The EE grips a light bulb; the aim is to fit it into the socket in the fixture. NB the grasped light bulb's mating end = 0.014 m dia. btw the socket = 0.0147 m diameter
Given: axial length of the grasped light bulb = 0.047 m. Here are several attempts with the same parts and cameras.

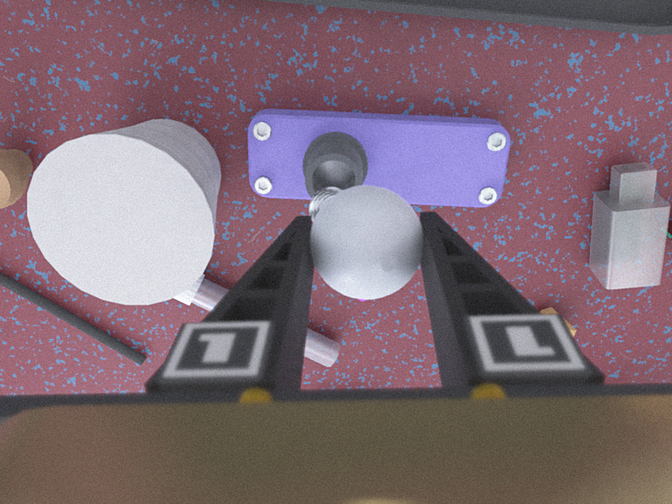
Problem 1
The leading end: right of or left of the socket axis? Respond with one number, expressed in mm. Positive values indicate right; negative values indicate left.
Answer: -1

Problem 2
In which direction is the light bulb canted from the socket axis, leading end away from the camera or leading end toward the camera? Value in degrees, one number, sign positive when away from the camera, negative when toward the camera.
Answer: +6
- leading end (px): (328, 206)
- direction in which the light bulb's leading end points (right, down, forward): [-0.33, -0.37, 0.87]

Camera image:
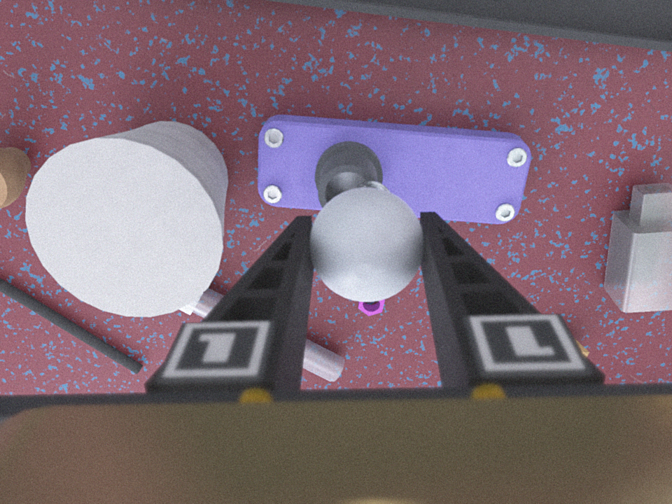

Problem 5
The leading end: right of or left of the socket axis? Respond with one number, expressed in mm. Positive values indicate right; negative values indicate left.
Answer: +7

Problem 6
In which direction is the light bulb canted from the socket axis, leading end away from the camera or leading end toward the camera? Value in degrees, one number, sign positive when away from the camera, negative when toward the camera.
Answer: 0
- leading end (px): (370, 200)
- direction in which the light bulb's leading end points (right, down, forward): [0.08, -0.45, 0.89]

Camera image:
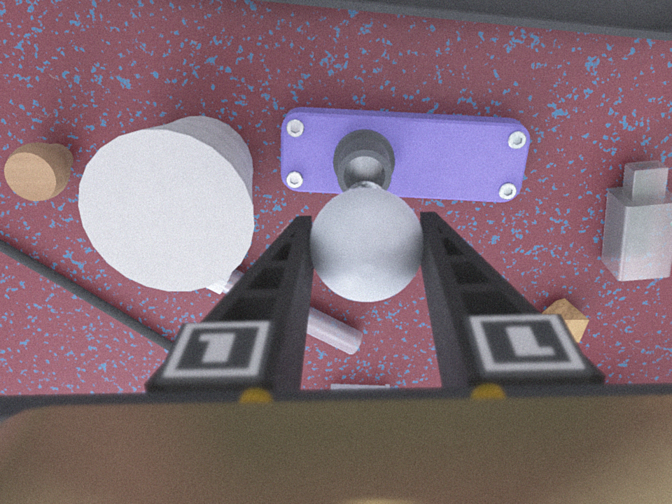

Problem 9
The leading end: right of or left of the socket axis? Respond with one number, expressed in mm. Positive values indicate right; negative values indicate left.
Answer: 0

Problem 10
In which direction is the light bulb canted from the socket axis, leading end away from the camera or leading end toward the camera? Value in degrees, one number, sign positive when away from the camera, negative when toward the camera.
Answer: 0
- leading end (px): (365, 200)
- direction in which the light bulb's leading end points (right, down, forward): [0.03, -0.45, 0.89]

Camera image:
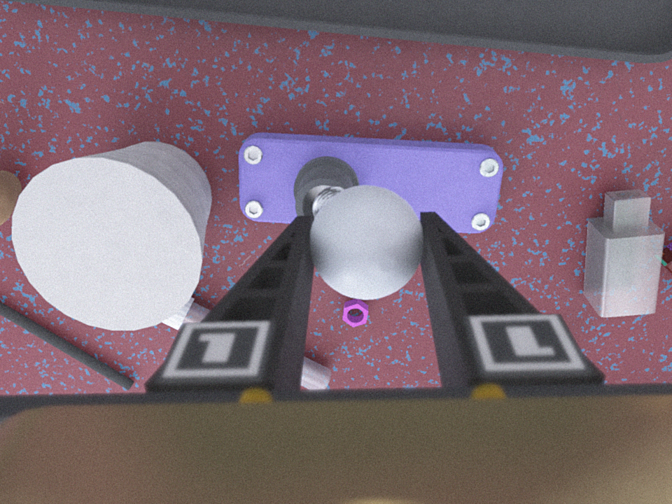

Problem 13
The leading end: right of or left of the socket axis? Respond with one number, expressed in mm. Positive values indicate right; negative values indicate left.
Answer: +3

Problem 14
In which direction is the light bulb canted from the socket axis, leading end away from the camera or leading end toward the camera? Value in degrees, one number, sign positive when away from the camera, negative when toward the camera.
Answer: +4
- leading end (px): (332, 206)
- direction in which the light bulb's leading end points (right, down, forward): [-0.29, -0.37, 0.88]
